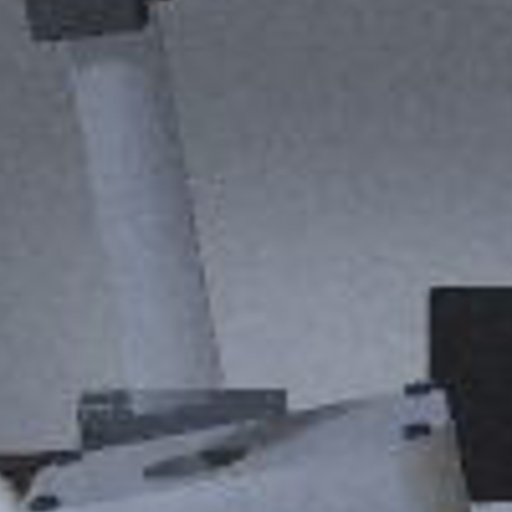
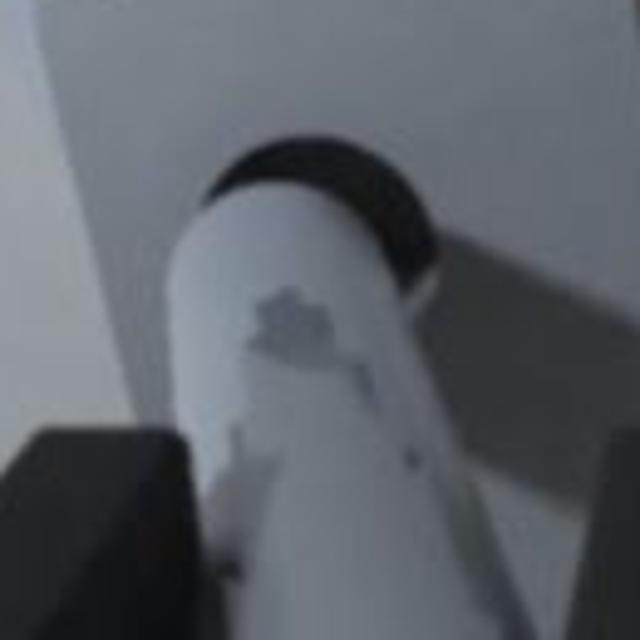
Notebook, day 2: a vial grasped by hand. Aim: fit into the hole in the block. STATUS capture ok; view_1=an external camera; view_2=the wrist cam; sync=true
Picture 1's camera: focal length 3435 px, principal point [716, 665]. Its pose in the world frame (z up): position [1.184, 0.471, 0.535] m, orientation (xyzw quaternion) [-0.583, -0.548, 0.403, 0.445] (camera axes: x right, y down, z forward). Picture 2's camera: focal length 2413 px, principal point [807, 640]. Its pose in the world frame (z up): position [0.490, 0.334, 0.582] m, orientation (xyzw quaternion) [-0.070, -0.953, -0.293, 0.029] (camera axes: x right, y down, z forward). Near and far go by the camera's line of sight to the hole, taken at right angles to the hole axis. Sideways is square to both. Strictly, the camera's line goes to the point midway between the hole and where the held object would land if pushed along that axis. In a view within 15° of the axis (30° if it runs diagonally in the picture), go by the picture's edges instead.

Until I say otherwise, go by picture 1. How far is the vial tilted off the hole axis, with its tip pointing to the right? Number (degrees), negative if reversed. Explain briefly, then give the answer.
Tip at [180, 407]
50 mm back along its center line: [134, 149]
If it were straight, that would be at [121, 153]
The difference has a component of 13.9 px to the right
At about 5.3 px/mm, that's 13.9 / 5.3 = 2.6 mm
Its tail end leans asin(2.6 / 50) = 3° that way, so its tip points to the left
Final answer: -3
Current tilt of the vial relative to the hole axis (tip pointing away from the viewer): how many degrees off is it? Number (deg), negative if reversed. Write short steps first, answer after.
If it were straight, the vial would be seen about 79° from end-on
It's seen about 89° from end-on
Its tail end leans 89 - 79 = 10° away from the viewer, so its tip points toward the viewer
Final answer: -10
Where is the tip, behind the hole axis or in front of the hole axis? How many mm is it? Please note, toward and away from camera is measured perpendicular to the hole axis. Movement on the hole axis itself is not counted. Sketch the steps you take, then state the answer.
Picture 1: tip at [180, 407], hole at [195, 463]
Picture 2: tip at [279, 288], hole at [317, 255]
Let g be the gap along the axis, d the offset away from picture 1's camera, and s the offset to the right in picture 1
s ≈ -0.5 mm
In picture 1 it looks 11.0 mm out along the axis: 0.98 g + 0.2 d = 11.0
In picture 2 it looks -1.6 mm across the axis (right is positive): 0.72 d + 0.69 s = -1.6
Solving: g = 11.6 mm, d = -1.7 mm
Final answer: in front, 1.7 mm
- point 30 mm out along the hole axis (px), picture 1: [160, 313]
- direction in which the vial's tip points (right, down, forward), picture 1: [0.16, 0.98, 0.11]
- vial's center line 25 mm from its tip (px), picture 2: [298, 371]
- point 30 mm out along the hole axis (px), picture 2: [272, 347]
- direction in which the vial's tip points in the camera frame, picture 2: [-0.25, -0.38, 0.89]
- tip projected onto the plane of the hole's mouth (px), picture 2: [296, 255]
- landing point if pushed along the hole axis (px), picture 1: [193, 465]
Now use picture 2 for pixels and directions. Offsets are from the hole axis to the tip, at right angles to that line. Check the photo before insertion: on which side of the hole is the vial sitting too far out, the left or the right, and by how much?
The left, 1.6 mm
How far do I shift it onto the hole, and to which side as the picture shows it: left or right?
1.6 mm to the right
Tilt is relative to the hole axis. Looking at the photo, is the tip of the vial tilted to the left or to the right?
To the left.
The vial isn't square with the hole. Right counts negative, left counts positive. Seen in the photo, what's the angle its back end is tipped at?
-9°
